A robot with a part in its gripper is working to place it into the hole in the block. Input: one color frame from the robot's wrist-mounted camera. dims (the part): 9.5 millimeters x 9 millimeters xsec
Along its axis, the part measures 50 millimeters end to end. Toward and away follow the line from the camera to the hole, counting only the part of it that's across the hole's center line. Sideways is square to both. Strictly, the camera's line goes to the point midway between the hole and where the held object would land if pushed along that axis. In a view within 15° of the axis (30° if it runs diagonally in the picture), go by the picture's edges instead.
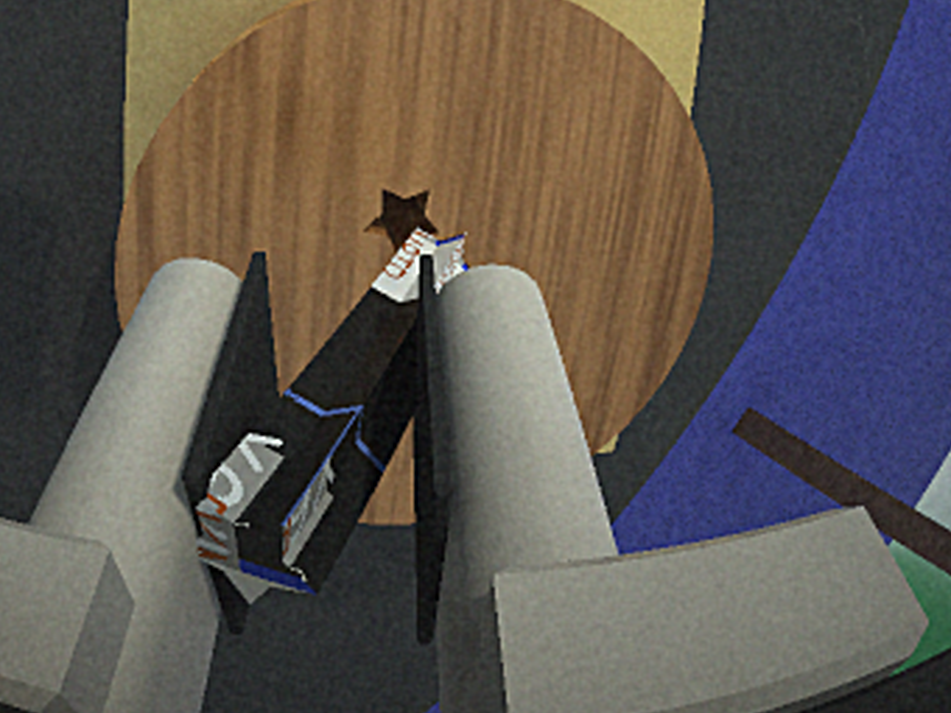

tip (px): (439, 261)
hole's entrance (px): (402, 220)
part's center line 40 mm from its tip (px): (305, 468)
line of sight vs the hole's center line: 23.1 degrees
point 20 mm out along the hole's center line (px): (429, 277)
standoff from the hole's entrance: 22 mm
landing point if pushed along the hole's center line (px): (408, 202)
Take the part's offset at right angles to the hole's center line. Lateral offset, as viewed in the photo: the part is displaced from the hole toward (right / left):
Right
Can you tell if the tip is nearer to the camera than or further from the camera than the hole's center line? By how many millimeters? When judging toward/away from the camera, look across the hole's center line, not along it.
nearer, 2 mm
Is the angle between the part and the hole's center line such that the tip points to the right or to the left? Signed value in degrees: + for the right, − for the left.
22.5
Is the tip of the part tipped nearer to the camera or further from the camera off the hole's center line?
further
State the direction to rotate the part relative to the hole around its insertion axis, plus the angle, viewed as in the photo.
clockwise, 4.4°
